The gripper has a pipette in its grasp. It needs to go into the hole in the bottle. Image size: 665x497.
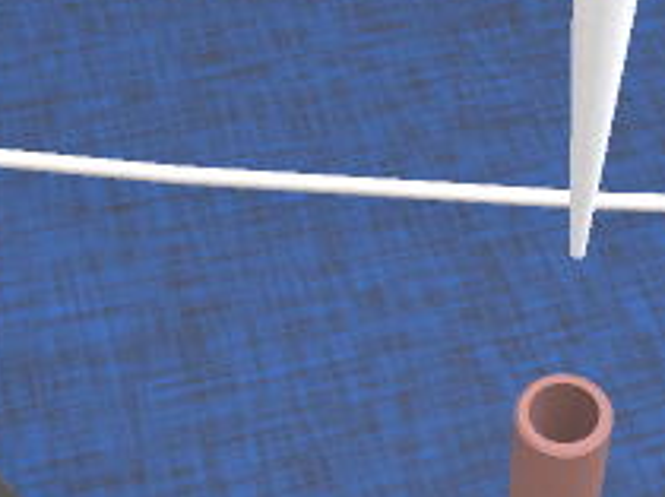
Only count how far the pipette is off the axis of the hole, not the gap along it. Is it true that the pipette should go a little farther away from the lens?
Yes

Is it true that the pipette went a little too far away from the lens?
No

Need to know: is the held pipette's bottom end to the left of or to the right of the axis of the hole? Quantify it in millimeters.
0.5 mm left
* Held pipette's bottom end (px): [576, 252]
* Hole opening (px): [564, 412]
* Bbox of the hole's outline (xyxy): [528, 382, 599, 443]
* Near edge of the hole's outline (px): [560, 443]
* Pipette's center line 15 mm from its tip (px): [590, 127]
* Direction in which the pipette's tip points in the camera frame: [-0.05, 0.52, 0.85]
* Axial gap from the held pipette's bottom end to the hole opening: 26.4 mm
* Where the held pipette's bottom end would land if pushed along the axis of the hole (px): [558, 417]
